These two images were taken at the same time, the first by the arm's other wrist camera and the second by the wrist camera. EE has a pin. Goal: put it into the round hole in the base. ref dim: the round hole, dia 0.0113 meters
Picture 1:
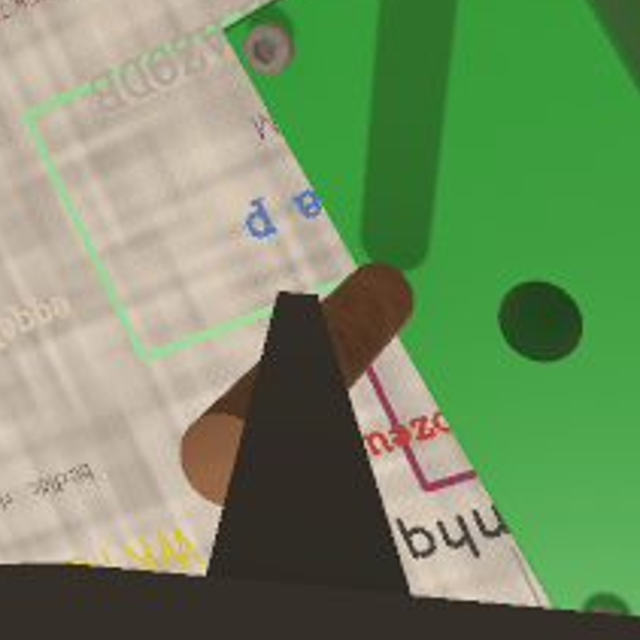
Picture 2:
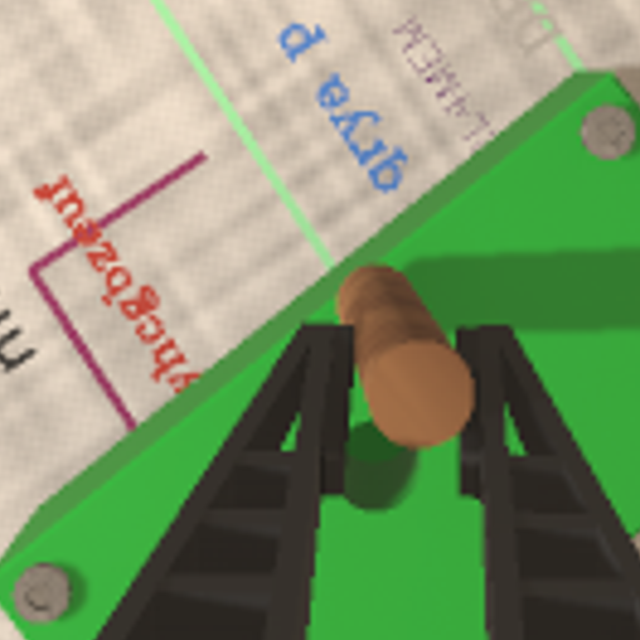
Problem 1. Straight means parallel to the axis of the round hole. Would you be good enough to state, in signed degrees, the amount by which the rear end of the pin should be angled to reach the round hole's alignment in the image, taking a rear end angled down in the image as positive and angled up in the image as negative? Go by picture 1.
+4°
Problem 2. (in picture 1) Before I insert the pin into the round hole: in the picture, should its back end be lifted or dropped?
Dropped
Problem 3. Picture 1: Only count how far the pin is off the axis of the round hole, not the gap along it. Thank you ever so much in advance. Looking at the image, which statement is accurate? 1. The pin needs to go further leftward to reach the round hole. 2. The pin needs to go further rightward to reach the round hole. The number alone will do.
2
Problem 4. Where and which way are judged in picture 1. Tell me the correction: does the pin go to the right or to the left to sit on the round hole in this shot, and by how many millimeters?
To the right, 21 millimeters
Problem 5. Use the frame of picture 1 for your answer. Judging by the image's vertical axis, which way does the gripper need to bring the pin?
Down
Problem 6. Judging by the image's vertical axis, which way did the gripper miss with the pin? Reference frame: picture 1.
Up
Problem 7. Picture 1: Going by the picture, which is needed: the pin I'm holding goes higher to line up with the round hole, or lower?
lower
